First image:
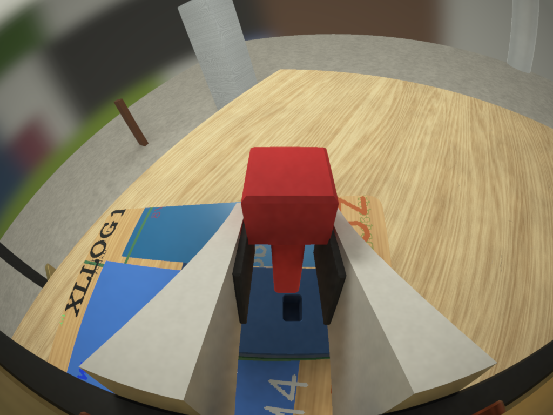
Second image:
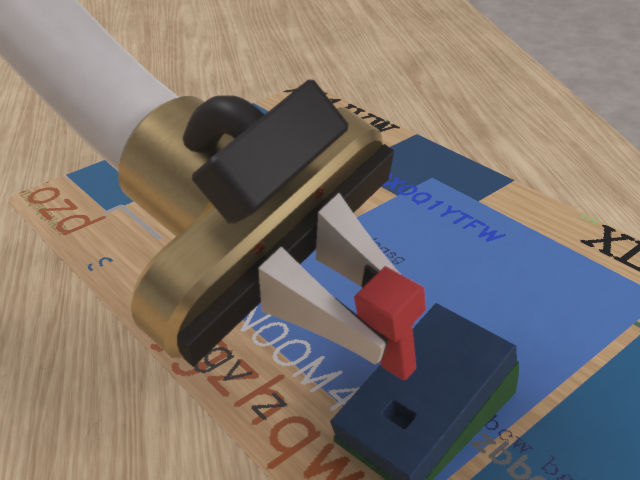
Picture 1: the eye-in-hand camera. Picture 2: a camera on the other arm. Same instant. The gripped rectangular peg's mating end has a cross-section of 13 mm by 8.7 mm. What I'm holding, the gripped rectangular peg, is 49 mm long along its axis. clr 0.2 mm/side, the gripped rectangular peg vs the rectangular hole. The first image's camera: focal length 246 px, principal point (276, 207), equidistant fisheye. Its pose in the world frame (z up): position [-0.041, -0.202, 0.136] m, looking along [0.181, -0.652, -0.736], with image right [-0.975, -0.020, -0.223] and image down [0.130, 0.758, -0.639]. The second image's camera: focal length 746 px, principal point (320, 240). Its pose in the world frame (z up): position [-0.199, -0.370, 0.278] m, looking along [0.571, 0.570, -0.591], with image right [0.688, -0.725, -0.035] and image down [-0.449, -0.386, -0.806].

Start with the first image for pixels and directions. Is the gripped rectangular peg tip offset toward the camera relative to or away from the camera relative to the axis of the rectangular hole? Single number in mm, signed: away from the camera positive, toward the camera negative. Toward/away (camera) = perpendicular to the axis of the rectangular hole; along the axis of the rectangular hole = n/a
+1
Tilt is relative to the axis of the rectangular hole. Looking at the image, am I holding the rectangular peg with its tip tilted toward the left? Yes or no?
No
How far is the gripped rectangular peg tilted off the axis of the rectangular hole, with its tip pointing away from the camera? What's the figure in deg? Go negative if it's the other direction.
-1.5
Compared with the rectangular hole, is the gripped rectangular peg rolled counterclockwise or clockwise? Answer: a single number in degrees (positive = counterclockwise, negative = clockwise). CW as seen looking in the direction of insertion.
0.0
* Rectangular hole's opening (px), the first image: (292, 307)
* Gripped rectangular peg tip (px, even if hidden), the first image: (286, 277)
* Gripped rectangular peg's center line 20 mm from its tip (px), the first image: (287, 246)
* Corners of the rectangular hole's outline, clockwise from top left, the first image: (283, 294), (301, 295), (302, 321), (282, 321)
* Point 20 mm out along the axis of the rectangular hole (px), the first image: (296, 293)
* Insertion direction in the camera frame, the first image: [-0.02, 0.65, 0.76]
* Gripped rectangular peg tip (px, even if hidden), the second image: (398, 366)
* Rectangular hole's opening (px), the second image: (398, 414)
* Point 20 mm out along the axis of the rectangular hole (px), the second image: (392, 389)
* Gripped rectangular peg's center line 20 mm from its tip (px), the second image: (394, 337)
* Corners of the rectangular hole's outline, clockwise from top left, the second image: (393, 398), (417, 414), (404, 429), (380, 413)
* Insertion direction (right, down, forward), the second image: [0.20, 0.67, 0.71]
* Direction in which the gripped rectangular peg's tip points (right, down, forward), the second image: [0.15, 0.69, 0.71]
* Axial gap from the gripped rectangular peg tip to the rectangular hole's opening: 33 mm
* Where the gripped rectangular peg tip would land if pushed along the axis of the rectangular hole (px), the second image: (407, 407)
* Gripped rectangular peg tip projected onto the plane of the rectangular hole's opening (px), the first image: (282, 304)
